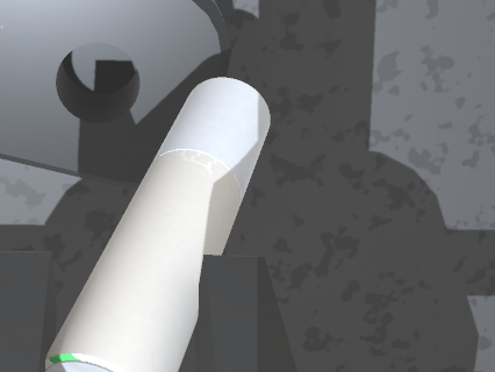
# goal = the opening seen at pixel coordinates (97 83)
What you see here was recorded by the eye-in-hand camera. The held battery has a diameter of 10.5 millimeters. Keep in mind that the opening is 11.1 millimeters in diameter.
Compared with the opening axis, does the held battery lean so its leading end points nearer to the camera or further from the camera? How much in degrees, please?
10° nearer

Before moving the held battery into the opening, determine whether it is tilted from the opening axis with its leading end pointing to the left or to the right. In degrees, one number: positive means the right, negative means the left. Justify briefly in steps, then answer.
Leading end at [228, 113]
30 mm back along its center line: [150, 282]
If it were straight, that would be at [270, 235]
The difference has a component of 122.7 px to the left
At about 11.17 px/mm, that's 122.7 / 11.17 = 11.0 mm
Its back end leans asin(11.0 / 30) = 22° that way, so its leading end points to the right
Final answer: 22

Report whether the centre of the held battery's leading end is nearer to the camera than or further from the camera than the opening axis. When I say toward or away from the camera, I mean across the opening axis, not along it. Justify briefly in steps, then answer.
Leading end at [228, 113], opening at [97, 83]
Gap along the axis ≈ 9.3 mm
Pushed straight in, it lands at [219, 89]
Its miss has a component of 21.3 px further from the camera
Scale that way ≈ 7.2 px/mm
Offset = 21.3 / 7.2 = 3.0 mm
Final answer: further

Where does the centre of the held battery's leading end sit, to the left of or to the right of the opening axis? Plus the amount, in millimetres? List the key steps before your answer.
Leading end at [228, 113], opening at [97, 83]
Gap along the axis ≈ 9.3 mm
Pushed straight in, it lands at [219, 89]
Its miss has a component of 120.0 px to the right
Scale that way ≈ 7.57 px/mm
Offset = 120.0 / 7.57 = 15.9 mm
Final answer: 15.9 mm right
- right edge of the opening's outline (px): [139, 78]
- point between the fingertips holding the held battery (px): [126, 282]
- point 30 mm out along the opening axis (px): [88, 181]
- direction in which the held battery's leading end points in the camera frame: [0.34, -0.58, 0.74]
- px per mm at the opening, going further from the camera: 7.3
